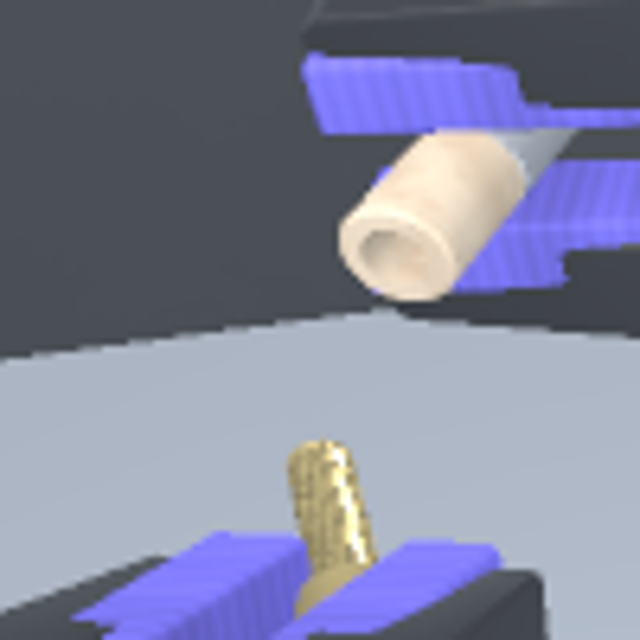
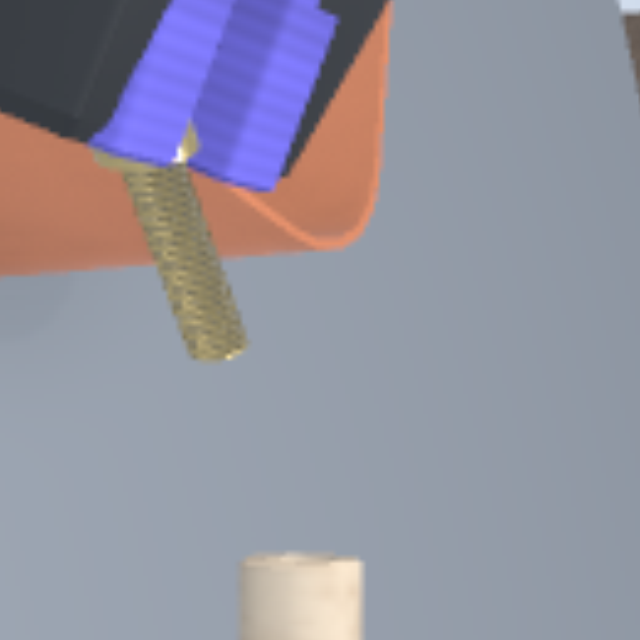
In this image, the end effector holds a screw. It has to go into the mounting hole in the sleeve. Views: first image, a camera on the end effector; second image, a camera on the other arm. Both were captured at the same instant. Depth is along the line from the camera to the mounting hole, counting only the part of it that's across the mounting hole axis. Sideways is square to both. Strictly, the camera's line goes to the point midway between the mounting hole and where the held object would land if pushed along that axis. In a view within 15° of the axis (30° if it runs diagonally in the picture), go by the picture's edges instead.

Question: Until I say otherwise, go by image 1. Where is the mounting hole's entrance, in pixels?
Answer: x=395, y=258
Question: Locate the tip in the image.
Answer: x=319, y=463
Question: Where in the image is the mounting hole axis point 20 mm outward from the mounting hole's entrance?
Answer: x=246, y=432
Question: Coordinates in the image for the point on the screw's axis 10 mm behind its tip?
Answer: x=339, y=551
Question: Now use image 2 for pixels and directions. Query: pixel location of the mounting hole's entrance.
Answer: x=302, y=557
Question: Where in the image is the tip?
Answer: x=219, y=349
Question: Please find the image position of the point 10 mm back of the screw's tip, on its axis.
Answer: x=174, y=225
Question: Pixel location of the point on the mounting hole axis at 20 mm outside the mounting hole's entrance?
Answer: x=309, y=289
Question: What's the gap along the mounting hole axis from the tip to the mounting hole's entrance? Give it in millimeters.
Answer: 15.1 mm
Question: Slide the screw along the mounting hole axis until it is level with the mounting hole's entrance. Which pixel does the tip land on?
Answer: x=214, y=552
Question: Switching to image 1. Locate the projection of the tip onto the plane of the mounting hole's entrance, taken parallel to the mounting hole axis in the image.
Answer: x=423, y=332
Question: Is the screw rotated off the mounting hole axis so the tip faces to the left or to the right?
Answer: Left
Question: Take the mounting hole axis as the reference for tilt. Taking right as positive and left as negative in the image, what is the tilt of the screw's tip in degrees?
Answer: -24°
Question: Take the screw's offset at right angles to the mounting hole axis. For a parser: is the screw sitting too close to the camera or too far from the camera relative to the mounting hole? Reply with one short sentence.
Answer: It is too far from the camera.
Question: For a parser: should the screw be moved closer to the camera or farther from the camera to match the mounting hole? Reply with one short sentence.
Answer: It should be moved closer to the camera.
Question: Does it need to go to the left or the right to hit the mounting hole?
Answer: left
